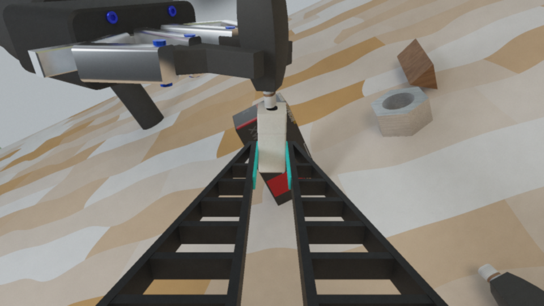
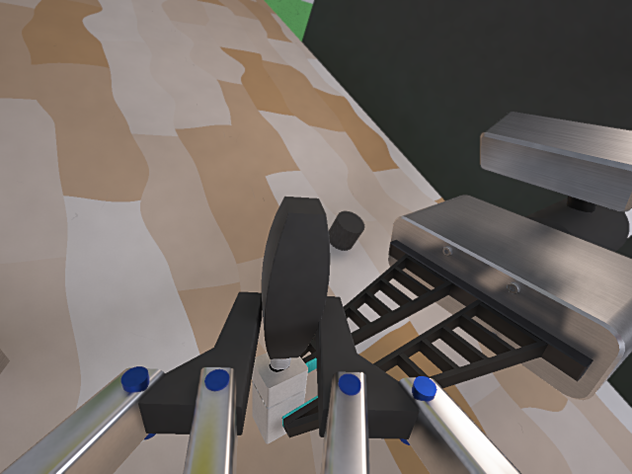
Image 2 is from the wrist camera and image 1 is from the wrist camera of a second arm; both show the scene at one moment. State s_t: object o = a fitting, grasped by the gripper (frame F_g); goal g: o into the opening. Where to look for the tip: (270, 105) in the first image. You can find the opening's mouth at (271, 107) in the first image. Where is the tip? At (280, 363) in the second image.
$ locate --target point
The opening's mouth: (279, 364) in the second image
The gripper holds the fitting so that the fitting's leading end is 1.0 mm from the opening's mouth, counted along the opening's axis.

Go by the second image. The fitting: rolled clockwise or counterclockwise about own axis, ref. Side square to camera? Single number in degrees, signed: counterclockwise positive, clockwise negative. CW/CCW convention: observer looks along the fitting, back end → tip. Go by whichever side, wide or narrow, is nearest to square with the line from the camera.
+13

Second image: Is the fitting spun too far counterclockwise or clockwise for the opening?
Clockwise

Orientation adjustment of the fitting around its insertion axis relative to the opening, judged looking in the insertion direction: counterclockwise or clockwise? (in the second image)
counterclockwise

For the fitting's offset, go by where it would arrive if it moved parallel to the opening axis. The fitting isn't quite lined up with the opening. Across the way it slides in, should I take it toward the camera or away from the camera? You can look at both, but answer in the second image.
away

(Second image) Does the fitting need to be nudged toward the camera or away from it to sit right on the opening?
Away from it

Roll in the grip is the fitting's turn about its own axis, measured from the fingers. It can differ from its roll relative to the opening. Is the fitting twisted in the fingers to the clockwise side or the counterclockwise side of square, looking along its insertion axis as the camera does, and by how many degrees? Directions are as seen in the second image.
the counterclockwise side, 10 degrees

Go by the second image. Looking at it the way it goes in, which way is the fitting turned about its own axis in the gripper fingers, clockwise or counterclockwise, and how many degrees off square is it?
10° counterclockwise

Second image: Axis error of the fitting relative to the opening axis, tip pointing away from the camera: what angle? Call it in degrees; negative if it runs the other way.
+3

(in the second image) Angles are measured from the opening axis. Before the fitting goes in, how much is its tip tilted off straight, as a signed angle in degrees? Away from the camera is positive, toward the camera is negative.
+3°

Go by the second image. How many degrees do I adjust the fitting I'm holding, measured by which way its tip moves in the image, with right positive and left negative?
4°

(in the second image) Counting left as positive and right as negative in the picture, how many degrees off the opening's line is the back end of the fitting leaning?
-4°
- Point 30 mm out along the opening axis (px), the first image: (271, 33)
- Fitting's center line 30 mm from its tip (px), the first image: (264, 31)
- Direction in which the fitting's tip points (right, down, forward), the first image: [0.08, 0.86, 0.51]
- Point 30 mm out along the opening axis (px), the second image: (283, 286)
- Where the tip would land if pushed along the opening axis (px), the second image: (280, 365)
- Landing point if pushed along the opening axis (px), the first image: (270, 107)

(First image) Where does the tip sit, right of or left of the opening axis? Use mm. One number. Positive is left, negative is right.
+0.6
